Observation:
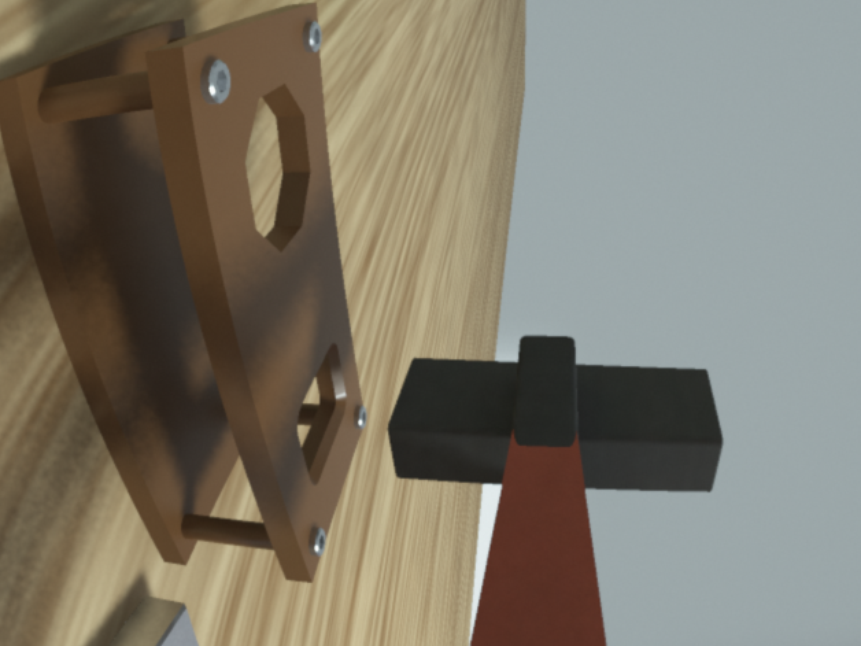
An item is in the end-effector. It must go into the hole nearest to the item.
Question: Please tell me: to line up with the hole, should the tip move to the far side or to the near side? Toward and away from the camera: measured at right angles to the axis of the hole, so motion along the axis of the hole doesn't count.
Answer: near side
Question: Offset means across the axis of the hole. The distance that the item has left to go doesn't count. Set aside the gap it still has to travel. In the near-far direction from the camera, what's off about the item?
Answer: It's too far from the camera.
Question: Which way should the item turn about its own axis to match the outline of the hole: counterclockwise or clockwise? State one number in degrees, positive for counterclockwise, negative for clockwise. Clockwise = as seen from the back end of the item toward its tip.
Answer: 0
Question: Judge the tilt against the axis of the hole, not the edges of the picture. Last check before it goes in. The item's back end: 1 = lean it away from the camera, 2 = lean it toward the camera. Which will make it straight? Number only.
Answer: 1
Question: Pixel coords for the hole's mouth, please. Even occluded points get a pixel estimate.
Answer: [324, 411]
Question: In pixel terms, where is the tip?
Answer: [404, 415]
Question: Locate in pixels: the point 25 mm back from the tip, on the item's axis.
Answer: [539, 422]
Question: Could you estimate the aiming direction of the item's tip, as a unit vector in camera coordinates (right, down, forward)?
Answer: [-1.00, -0.04, 0.04]
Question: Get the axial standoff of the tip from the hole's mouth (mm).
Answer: 15.2
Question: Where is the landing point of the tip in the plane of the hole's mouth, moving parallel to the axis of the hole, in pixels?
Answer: [326, 412]
